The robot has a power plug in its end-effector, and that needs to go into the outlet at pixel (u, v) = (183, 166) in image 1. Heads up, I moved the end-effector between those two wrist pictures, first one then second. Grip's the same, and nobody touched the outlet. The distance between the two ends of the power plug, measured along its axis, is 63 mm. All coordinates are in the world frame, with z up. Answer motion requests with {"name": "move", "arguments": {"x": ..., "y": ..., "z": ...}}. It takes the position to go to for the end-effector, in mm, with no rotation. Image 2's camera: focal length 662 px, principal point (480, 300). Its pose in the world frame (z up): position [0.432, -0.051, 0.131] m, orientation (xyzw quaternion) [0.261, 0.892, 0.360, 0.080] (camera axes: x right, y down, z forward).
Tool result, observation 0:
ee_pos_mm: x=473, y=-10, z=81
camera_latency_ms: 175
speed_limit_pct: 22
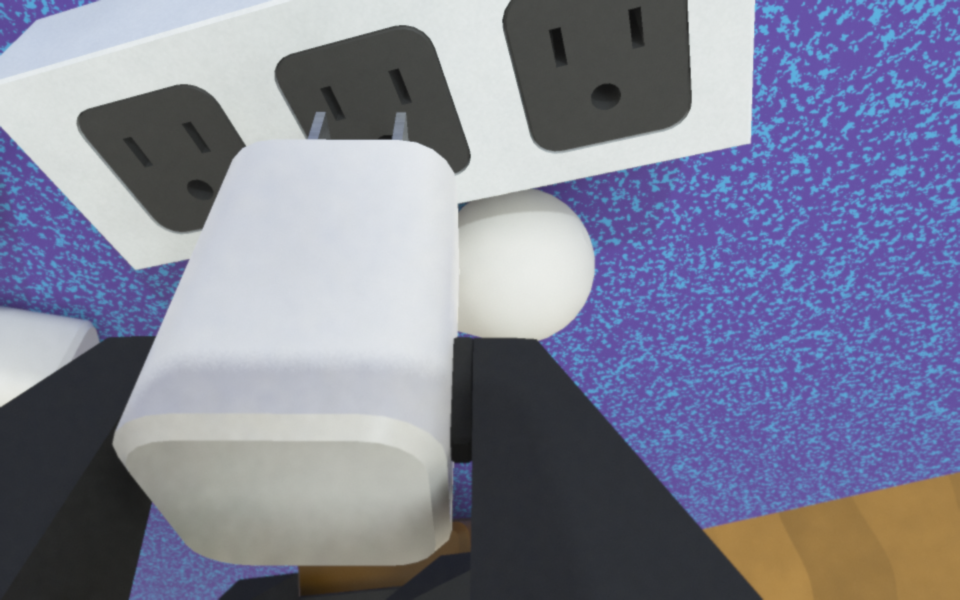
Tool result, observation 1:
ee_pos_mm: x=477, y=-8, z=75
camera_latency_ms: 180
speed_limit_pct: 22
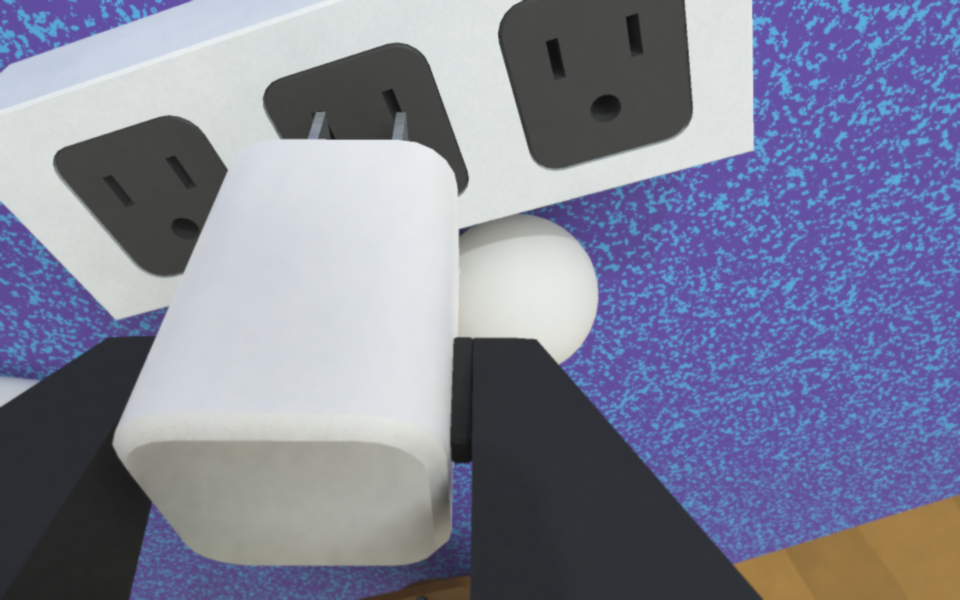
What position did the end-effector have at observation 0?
x=473, y=-10, z=81

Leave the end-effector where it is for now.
{"name": "move", "arguments": {"x": 477, "y": -8, "z": 75}}
